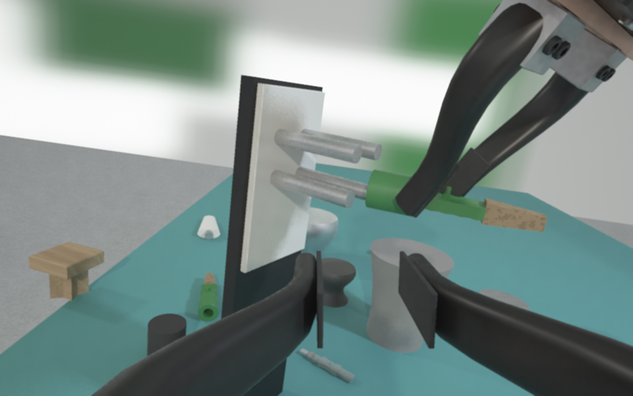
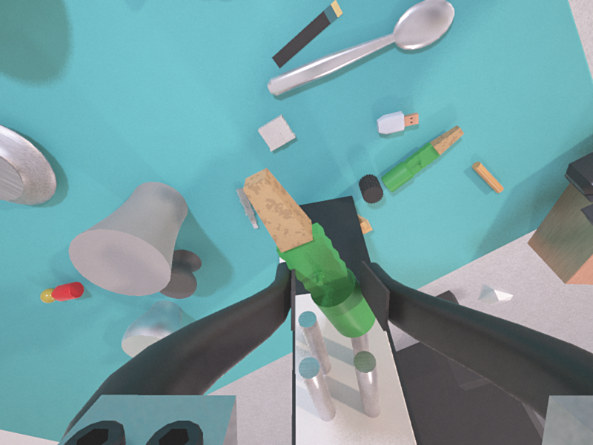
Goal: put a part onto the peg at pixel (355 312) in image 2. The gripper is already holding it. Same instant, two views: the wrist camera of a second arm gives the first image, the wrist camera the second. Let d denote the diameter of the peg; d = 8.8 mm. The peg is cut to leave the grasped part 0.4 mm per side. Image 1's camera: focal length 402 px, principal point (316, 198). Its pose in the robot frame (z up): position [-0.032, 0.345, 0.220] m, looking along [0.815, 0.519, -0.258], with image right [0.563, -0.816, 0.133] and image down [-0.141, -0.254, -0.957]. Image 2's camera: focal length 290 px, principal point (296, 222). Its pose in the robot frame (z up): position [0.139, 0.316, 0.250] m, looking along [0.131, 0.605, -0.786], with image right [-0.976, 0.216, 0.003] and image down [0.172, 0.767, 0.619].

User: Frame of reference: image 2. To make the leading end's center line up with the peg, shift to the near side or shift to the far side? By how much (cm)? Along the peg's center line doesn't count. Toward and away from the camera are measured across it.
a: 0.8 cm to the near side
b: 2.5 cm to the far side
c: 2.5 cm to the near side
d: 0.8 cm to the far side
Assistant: d
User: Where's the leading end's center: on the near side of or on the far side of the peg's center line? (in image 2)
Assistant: Near side
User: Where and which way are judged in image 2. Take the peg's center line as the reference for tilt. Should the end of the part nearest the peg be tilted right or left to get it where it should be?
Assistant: left
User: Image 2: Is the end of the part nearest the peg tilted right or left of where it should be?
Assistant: right
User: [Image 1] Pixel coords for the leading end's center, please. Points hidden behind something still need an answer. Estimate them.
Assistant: (370, 188)
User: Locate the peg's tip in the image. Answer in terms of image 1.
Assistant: (350, 199)
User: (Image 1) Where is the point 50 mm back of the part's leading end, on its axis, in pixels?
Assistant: (481, 210)
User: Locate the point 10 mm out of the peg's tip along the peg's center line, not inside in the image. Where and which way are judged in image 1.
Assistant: (368, 205)
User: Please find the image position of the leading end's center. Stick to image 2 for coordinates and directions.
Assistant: (354, 317)
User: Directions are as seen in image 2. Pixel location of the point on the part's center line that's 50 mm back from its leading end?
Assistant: (297, 238)
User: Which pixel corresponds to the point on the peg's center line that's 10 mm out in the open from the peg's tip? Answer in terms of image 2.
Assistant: (353, 299)
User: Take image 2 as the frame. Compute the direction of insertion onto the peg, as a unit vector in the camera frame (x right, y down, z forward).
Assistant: [0.22, 0.77, 0.60]
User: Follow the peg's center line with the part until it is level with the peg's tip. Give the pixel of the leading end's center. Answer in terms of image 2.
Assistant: (356, 329)
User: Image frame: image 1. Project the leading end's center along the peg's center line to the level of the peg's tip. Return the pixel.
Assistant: (353, 183)
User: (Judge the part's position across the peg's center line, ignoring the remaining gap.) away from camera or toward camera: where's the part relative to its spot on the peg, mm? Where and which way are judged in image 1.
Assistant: toward camera, 1 mm
